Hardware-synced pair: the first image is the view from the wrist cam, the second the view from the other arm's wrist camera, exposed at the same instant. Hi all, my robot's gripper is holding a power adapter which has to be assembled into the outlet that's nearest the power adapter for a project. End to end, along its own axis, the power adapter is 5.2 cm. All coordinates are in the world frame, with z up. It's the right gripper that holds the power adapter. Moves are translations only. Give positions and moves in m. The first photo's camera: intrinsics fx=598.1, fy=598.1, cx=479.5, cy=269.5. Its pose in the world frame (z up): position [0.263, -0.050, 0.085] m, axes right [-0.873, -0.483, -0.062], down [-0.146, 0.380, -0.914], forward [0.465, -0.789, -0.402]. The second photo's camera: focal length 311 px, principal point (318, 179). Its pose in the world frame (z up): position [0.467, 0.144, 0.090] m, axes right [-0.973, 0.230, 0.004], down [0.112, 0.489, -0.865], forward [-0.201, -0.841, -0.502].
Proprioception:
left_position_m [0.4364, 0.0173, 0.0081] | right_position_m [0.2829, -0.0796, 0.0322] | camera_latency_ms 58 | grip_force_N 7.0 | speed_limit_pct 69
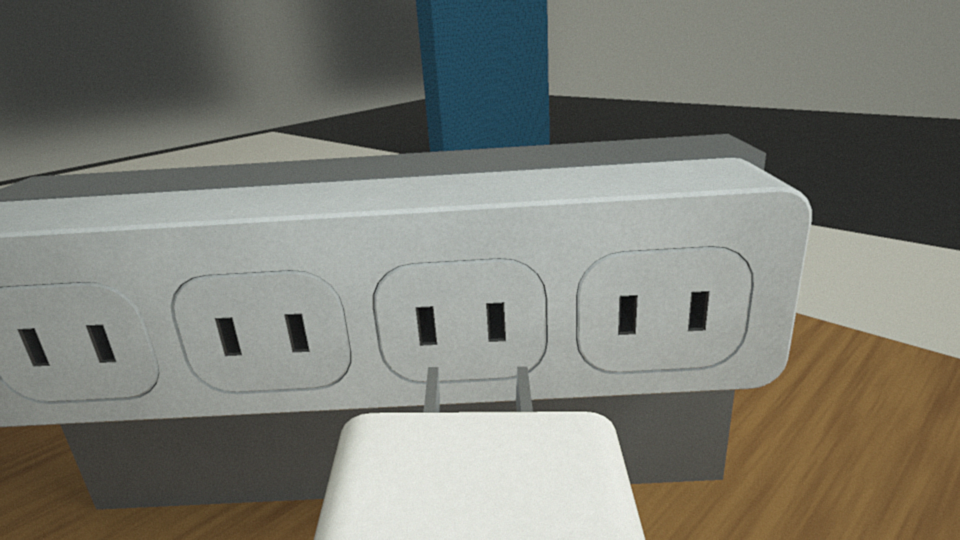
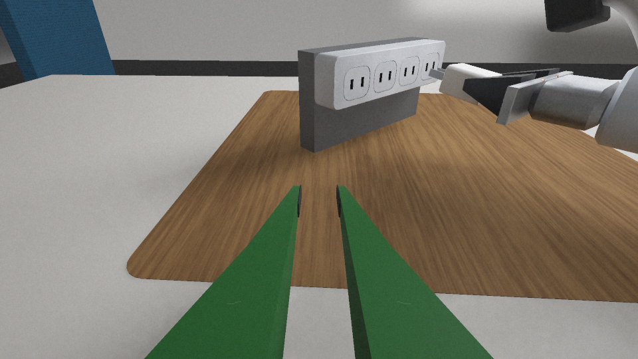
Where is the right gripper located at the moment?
[0.2829, -0.0796, 0.0322]
